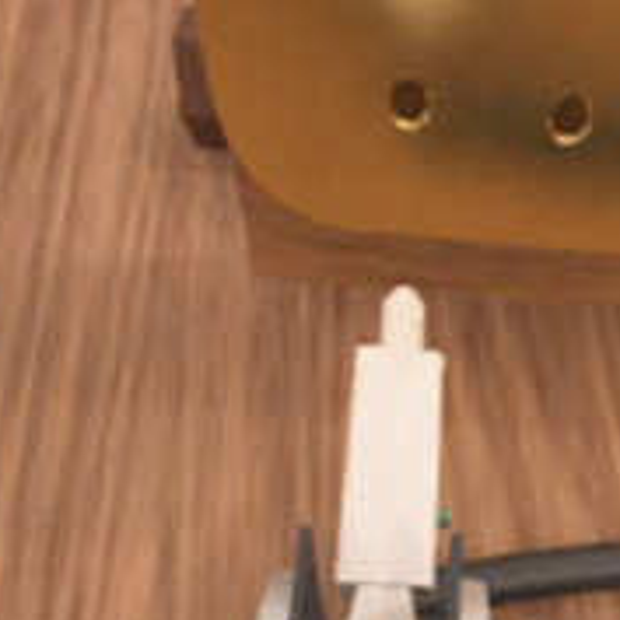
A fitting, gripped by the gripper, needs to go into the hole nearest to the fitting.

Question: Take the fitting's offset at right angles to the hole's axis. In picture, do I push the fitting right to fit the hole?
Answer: No

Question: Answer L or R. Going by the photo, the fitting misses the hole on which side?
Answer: R

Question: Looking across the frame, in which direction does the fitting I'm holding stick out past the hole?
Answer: To the right.

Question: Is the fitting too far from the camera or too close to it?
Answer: Too far from the camera, by 4.4 mm.

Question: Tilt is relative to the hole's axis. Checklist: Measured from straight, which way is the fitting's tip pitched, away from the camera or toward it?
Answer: The tip is pitched 2° toward the camera.

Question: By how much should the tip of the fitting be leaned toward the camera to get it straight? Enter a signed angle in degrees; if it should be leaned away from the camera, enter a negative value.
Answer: -2°
